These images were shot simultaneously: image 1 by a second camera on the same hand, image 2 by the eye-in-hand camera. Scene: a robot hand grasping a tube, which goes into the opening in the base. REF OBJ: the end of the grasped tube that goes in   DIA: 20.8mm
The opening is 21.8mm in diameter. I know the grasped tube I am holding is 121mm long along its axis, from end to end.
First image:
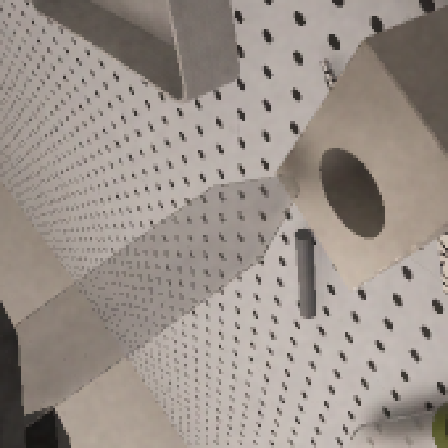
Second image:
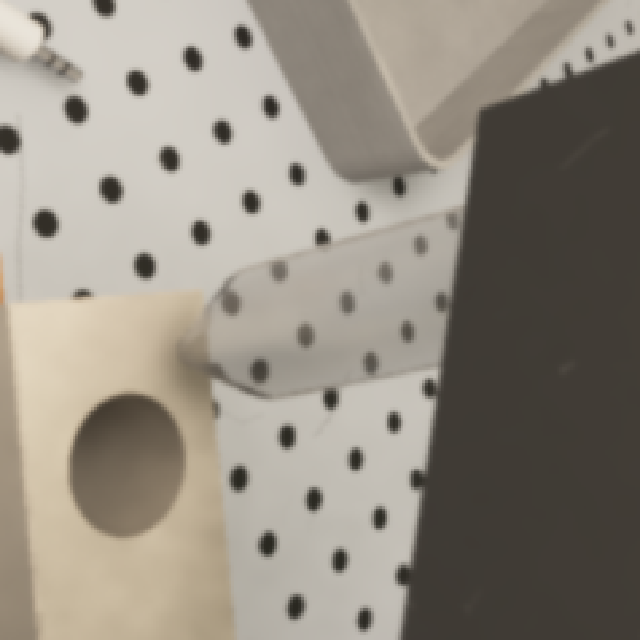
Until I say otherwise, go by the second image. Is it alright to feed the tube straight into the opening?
Not yet. Tilt the tube's tail end 5 degrees down in the image and 6 degrees away from the camera, pivoting on its tip. Shift the tube 16.9 mm down in the image and 10.2 mm towards the camera. Then guide it straight in.
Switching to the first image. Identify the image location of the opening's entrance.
[351, 193]
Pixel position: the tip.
[292, 183]
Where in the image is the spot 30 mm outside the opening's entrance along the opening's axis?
[245, 251]
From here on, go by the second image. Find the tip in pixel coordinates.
[190, 350]
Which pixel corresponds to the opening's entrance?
[129, 464]
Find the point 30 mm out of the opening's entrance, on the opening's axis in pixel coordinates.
[279, 458]
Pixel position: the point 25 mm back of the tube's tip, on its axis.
[296, 325]
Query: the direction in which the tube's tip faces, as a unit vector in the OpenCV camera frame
[-0.82, 0.20, 0.53]
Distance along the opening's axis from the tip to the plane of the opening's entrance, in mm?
2.3 mm
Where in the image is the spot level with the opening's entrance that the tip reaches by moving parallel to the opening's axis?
[179, 351]
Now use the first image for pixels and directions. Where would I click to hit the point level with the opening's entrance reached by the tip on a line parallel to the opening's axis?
[299, 179]
